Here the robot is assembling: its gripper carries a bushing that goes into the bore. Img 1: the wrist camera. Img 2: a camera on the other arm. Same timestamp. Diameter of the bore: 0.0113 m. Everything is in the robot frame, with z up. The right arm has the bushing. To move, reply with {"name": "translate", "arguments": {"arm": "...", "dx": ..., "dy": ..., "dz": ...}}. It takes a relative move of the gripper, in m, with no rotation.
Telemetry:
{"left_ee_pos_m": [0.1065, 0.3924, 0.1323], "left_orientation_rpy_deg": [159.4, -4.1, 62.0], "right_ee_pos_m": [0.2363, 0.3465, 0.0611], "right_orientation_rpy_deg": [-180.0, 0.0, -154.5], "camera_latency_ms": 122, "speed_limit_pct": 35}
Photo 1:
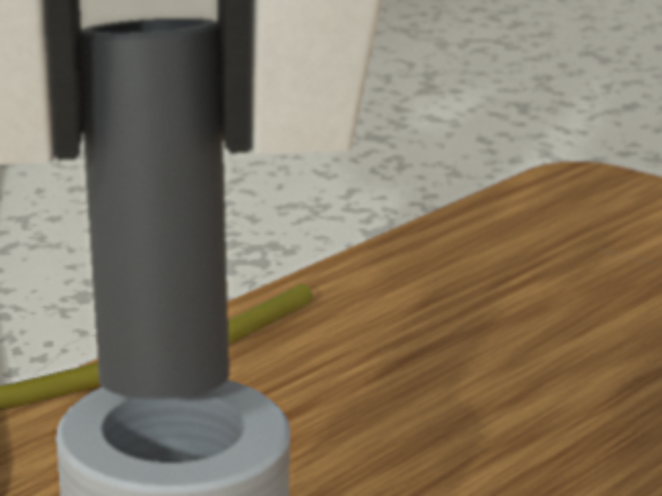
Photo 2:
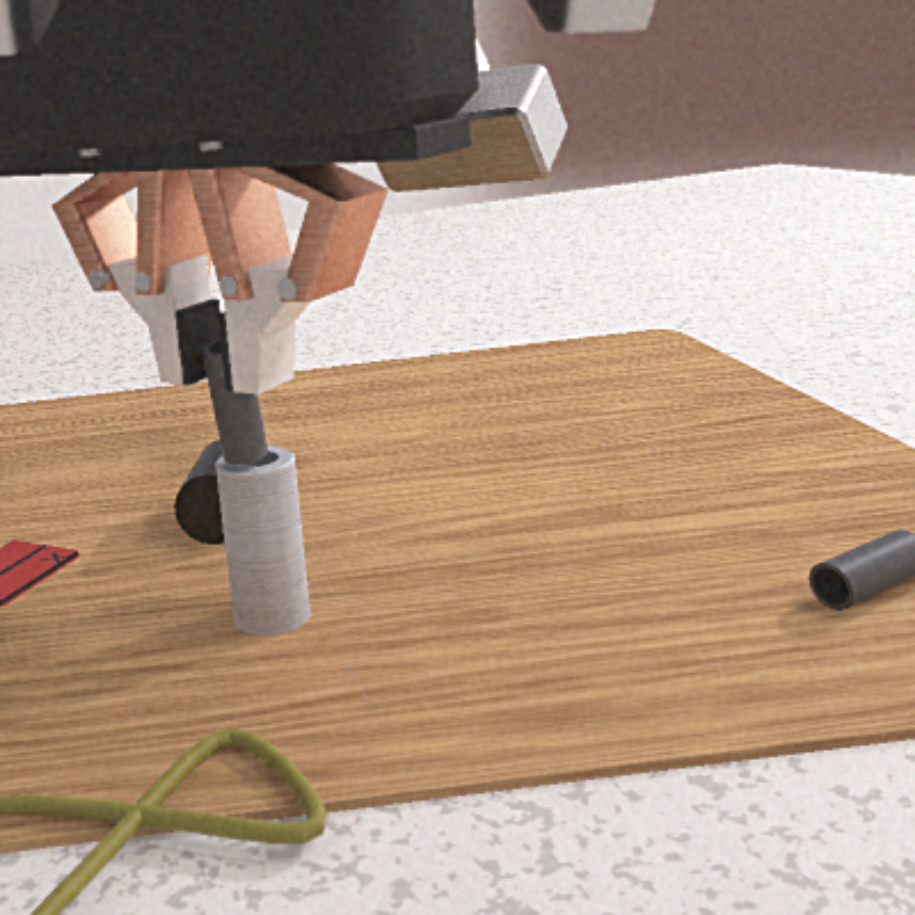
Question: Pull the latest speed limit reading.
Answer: 35%
